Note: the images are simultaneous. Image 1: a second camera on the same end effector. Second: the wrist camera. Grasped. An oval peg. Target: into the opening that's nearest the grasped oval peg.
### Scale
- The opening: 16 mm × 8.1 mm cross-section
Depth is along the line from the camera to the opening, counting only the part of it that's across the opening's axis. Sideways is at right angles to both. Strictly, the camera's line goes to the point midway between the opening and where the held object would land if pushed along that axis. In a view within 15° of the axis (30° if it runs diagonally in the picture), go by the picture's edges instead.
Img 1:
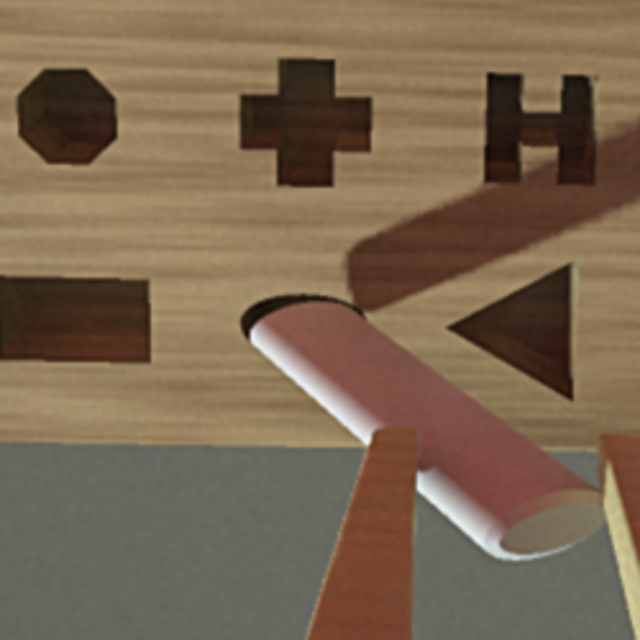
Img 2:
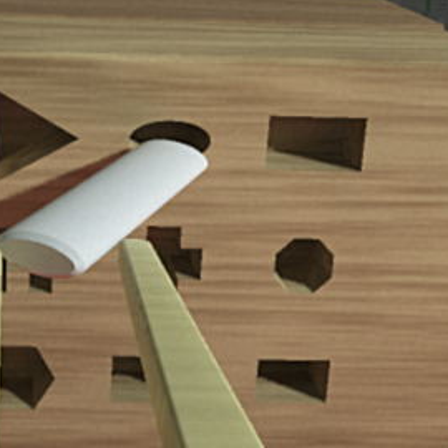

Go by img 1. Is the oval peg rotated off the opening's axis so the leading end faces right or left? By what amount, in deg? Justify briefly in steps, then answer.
Leading end at [301, 324]
50 mm back along its center line: [526, 506]
If it were straight, that would be at [248, 523]
The difference has a component of 270.4 px right
At about 11.06 px/mm, that's 270.4 / 11.06 = 24.4 mm
Its rear end leans asin(24.4 / 50) = 29° that way, so its leading end points left
So: left, 29 degrees
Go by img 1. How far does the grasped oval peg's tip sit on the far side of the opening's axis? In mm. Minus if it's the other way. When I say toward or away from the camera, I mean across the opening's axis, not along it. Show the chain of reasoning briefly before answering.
Img 1: leading end at [301, 324], opening at [304, 324]
Img 2: leading end at [173, 156], opening at [170, 140]
Let g be the gap along the axis, d the offset away from img 1's camera, and s the offset to the right in img 1
s ≈ -0.4 mm
In img 1 it looks 0.0 mm out along the axis: 0.35 g + 0.94 d = 0.0
In img 2 it looks 2.8 mm out along the axis: 0.35 g - 0.68 d - 0.64 s = 2.8
Solving: g = 4.2 mm, d = -1.6 mm
So: -1.6
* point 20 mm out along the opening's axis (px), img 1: [288, 387]
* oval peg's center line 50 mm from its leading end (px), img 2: [51, 245]
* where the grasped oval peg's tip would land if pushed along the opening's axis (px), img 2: [169, 148]
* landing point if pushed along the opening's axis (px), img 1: [304, 312]
